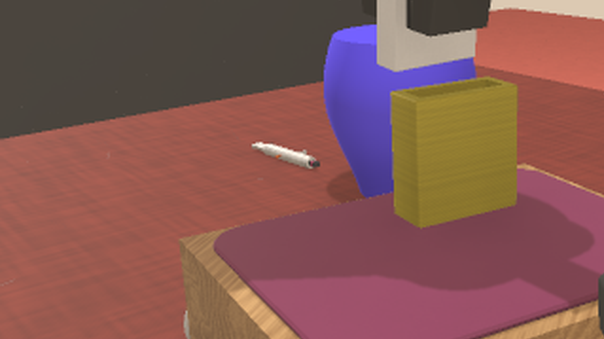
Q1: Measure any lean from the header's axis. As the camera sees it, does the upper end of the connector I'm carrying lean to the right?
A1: Yes
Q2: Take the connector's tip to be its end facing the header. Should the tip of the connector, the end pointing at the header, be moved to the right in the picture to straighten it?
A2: Yes
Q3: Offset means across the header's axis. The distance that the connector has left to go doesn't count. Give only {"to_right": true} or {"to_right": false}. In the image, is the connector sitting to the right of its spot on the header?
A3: {"to_right": false}
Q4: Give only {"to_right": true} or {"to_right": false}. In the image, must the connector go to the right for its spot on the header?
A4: {"to_right": true}
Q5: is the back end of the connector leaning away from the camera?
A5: no
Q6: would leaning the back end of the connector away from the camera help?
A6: yes
